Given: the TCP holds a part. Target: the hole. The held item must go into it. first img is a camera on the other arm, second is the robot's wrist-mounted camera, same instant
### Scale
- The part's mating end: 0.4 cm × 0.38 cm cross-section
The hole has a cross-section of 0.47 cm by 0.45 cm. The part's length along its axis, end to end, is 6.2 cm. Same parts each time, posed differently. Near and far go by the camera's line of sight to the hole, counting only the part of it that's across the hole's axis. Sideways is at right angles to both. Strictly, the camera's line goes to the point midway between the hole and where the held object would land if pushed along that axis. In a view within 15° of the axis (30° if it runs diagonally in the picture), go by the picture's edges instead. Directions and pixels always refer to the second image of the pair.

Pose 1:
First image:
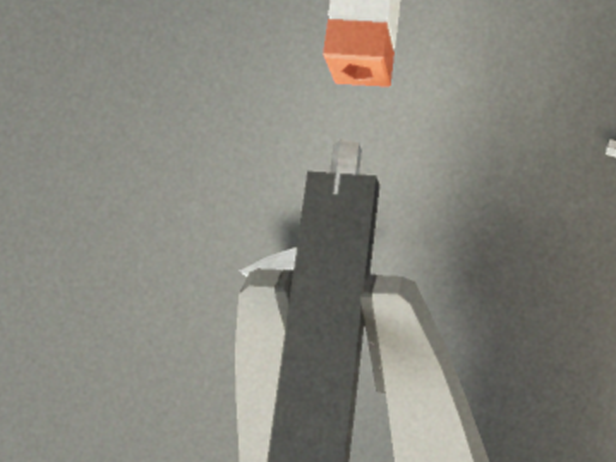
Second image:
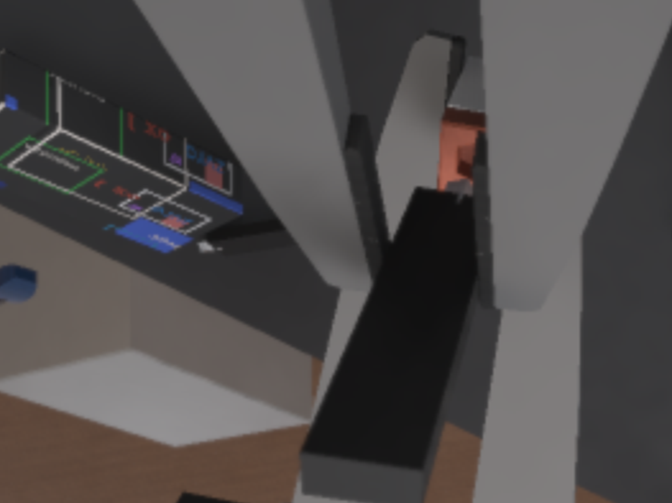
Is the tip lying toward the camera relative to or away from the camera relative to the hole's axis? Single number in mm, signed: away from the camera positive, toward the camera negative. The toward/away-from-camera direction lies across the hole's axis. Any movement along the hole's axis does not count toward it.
-0.2
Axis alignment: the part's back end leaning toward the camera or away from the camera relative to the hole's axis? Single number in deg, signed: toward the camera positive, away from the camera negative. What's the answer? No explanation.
0
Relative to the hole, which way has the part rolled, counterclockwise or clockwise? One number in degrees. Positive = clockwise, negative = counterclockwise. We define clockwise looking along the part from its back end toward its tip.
0
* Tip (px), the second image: x=461, y=194

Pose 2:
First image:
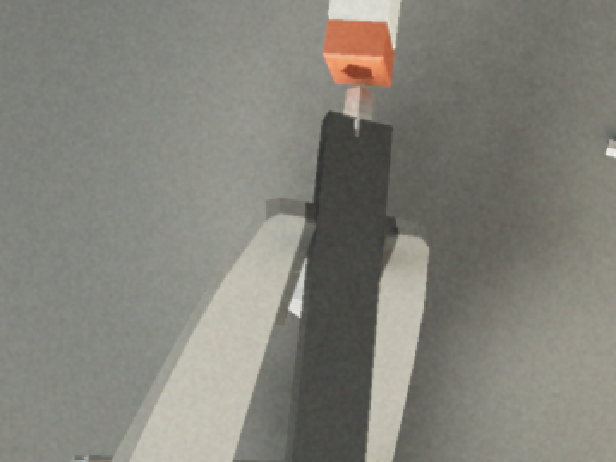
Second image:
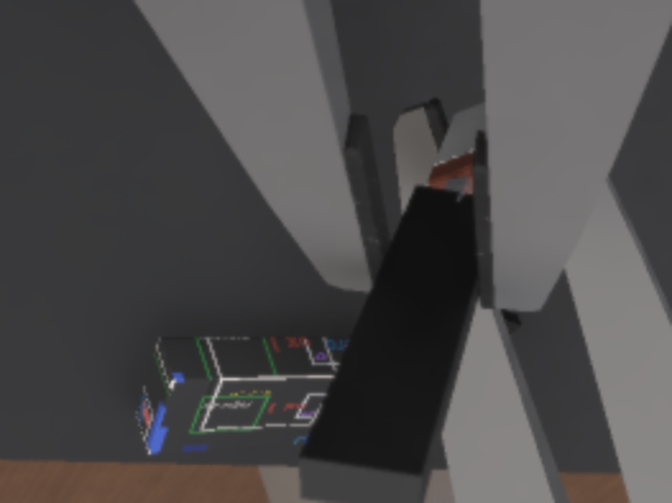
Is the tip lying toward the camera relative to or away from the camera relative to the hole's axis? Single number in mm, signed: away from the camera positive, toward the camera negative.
-1.5
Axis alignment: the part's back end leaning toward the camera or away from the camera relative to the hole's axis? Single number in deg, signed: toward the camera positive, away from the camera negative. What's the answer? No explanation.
-2
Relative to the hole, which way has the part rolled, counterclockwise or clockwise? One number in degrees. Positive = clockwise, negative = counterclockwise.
28
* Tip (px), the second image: x=462, y=192

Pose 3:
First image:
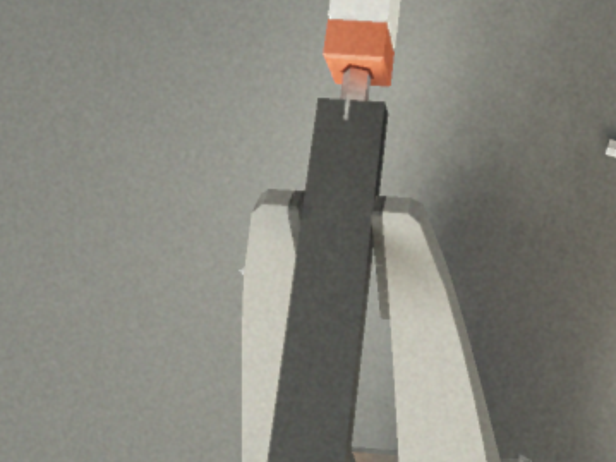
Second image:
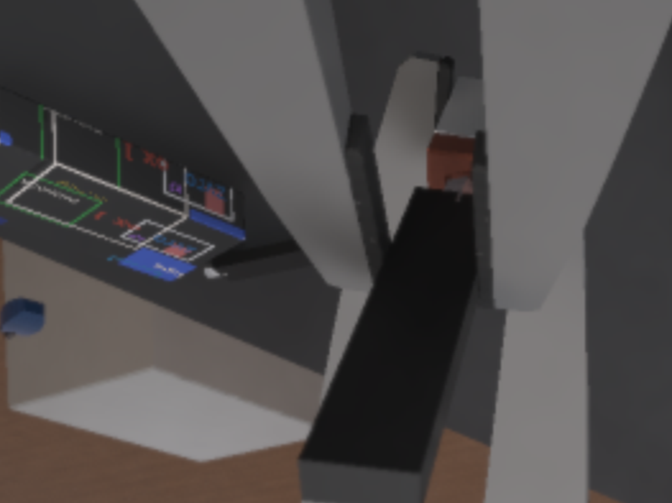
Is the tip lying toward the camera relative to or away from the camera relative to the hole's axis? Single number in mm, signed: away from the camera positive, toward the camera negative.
0.0
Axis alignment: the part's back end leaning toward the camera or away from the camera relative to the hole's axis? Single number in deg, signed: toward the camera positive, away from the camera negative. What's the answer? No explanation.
0
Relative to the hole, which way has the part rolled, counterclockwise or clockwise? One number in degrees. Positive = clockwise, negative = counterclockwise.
0
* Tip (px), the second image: x=462, y=192

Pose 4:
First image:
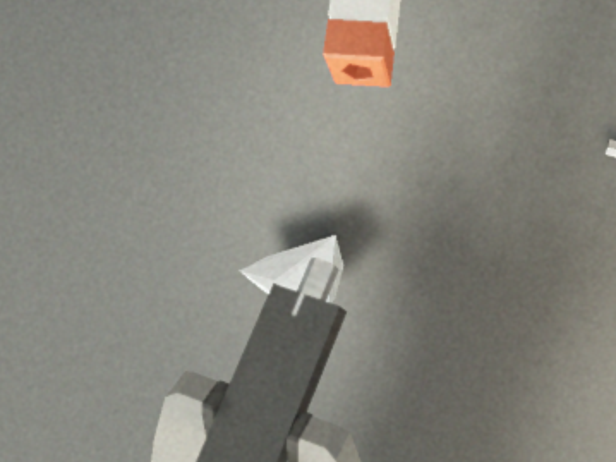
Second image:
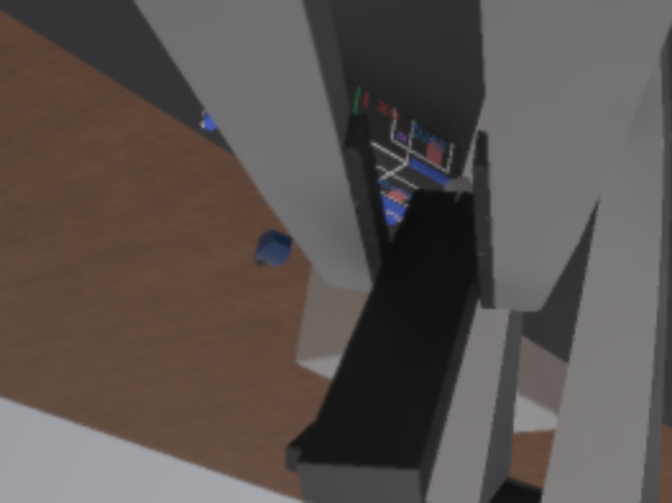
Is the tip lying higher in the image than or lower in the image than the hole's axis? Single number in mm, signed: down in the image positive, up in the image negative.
1.5
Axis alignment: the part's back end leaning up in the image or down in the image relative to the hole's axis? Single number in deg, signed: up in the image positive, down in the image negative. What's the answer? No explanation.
-1
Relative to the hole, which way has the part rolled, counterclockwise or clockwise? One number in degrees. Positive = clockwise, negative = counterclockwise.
-4
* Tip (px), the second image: x=462, y=192

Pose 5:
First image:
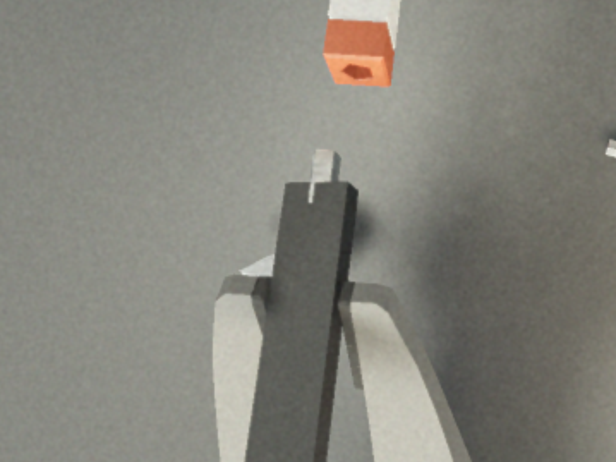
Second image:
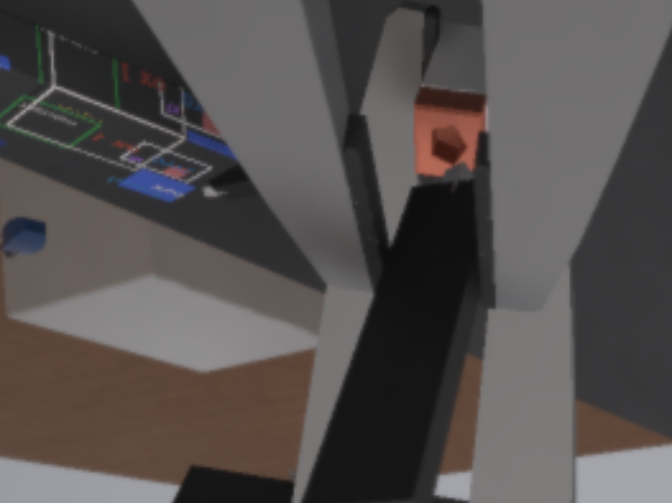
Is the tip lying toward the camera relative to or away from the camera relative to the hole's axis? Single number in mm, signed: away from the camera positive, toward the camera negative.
-2.5
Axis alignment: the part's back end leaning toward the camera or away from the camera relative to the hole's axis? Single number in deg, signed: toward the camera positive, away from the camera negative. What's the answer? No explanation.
0
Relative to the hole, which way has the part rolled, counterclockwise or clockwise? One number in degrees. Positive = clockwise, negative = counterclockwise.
-14
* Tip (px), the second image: x=461, y=179
